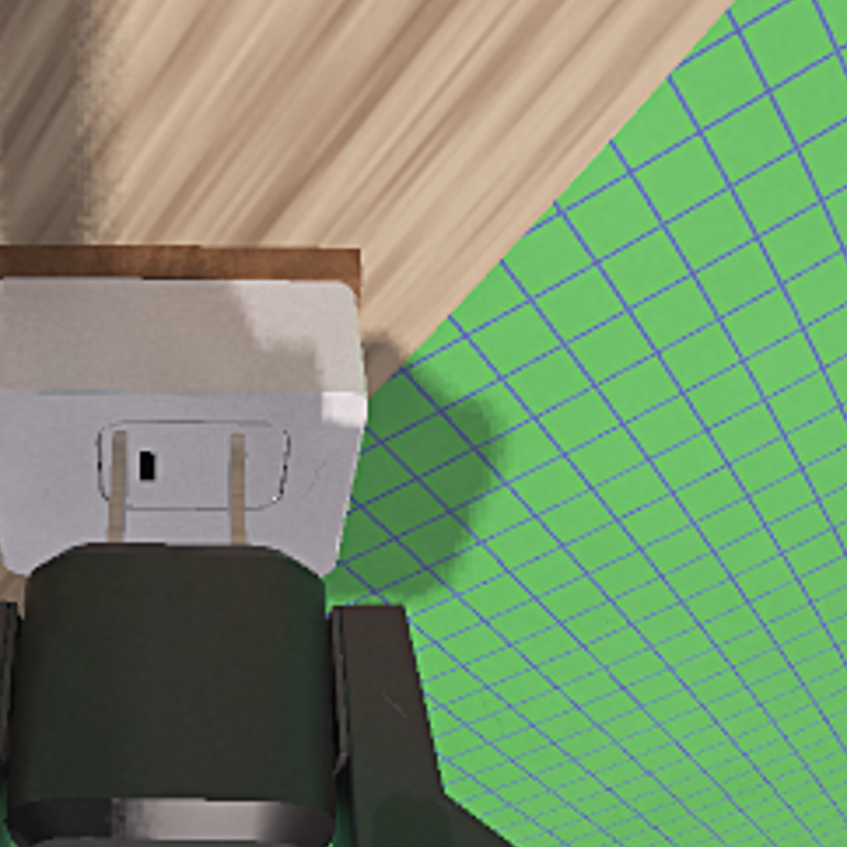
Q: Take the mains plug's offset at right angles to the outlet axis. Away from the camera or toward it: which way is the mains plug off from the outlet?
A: toward

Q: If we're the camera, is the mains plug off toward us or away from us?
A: toward us

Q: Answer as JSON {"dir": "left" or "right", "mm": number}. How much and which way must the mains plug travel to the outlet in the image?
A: {"dir": "right", "mm": 2}

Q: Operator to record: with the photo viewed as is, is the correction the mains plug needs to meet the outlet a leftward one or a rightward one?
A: Rightward

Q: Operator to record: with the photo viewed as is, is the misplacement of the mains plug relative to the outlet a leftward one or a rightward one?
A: Leftward

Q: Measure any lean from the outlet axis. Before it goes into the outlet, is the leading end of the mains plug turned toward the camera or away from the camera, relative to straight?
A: toward

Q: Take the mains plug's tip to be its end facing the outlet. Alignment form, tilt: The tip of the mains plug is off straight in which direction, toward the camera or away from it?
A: The tip is off straight by 2° toward the camera.

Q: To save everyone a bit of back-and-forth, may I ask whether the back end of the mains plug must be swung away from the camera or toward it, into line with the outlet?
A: Toward
